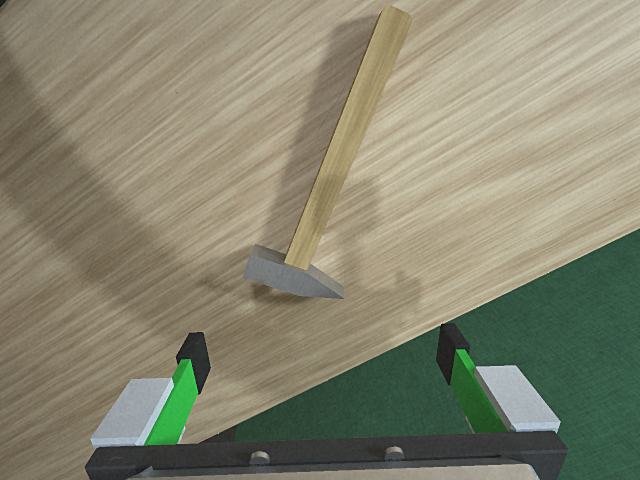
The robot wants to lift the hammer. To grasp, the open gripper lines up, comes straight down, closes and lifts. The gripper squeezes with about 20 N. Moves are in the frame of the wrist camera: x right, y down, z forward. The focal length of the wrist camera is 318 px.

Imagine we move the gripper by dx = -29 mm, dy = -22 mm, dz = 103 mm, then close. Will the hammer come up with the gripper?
No

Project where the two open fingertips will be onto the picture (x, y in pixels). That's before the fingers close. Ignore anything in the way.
[217, 272] and [347, 267]
